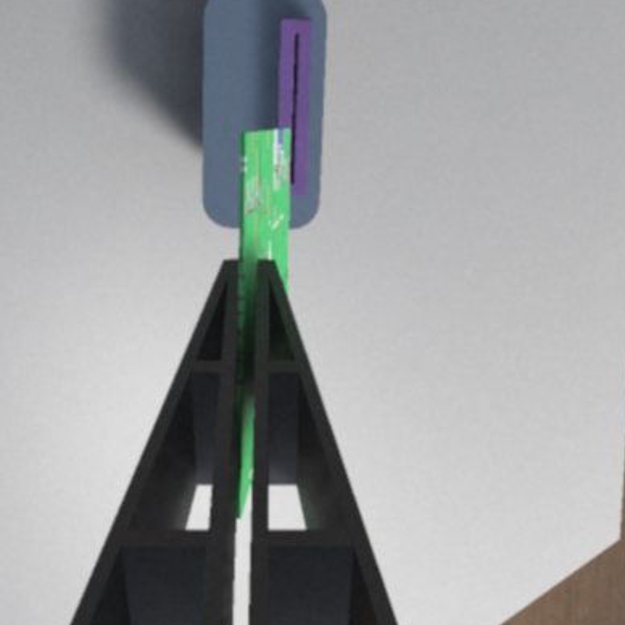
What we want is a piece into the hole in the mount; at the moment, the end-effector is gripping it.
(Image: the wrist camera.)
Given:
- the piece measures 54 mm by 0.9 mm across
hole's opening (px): (294, 109)
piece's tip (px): (286, 239)
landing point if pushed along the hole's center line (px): (279, 129)
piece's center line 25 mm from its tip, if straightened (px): (289, 288)
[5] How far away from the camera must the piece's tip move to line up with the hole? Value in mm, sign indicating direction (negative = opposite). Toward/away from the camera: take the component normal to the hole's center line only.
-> -7
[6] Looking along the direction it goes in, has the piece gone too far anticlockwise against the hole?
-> Yes
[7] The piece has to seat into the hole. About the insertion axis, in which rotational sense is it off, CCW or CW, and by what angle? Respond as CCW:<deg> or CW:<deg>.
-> CCW:2
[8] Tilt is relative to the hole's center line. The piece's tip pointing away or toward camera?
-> away
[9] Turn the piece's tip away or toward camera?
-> toward
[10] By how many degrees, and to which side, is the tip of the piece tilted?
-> 4° to the right
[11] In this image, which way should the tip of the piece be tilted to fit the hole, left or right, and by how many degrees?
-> Left, 4 degrees
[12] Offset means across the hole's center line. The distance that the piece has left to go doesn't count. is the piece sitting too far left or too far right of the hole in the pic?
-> too far left
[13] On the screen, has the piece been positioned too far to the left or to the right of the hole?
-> It has been positioned too far to the left.
